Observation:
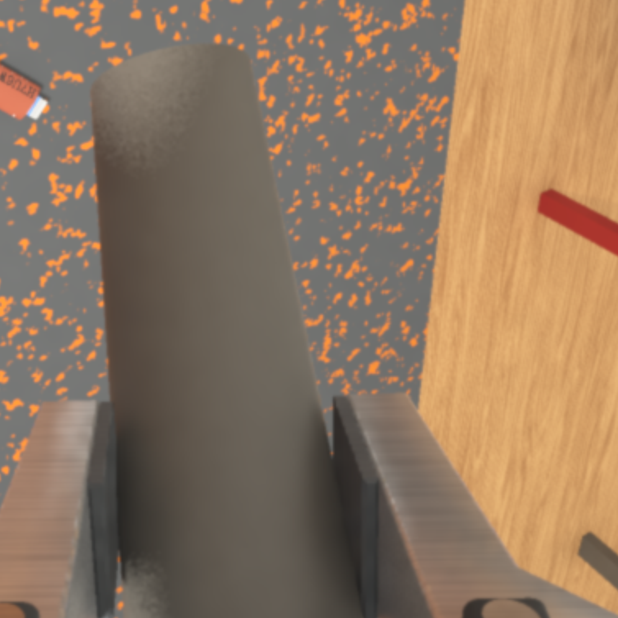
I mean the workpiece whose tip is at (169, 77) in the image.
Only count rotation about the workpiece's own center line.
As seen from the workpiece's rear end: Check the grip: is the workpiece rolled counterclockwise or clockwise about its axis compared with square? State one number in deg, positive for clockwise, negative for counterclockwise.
-11

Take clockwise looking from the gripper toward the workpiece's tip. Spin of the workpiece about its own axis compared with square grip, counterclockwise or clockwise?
counterclockwise
